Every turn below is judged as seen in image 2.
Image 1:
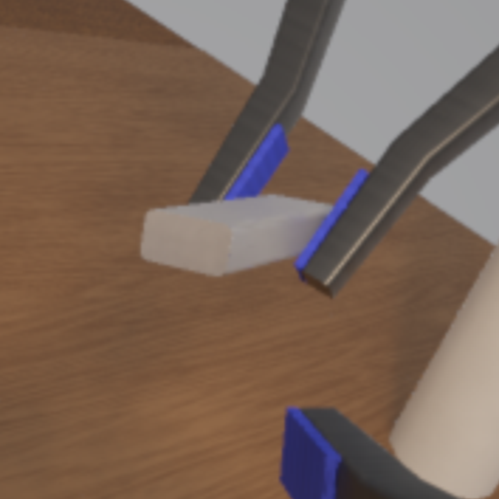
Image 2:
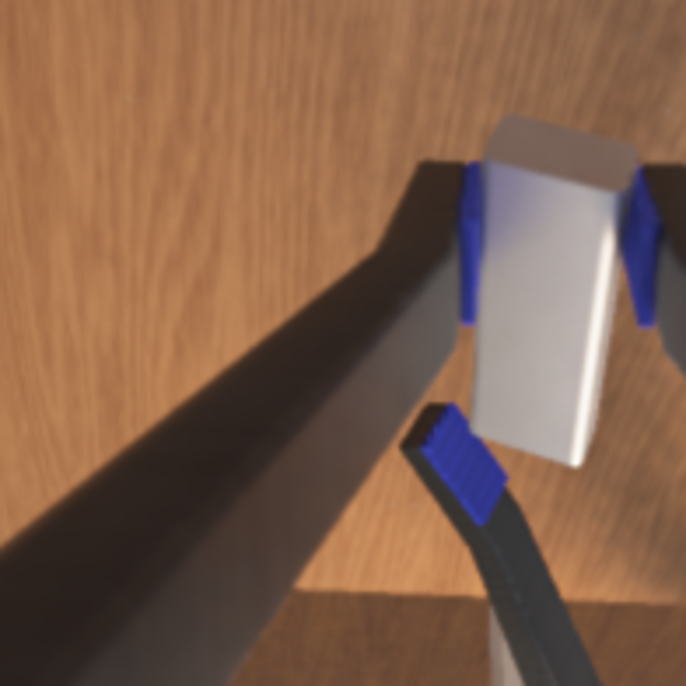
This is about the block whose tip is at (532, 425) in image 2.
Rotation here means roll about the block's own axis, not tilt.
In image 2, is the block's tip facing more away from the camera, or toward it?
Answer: Away

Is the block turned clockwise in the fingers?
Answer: Yes

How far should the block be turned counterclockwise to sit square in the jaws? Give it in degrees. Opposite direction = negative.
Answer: 18
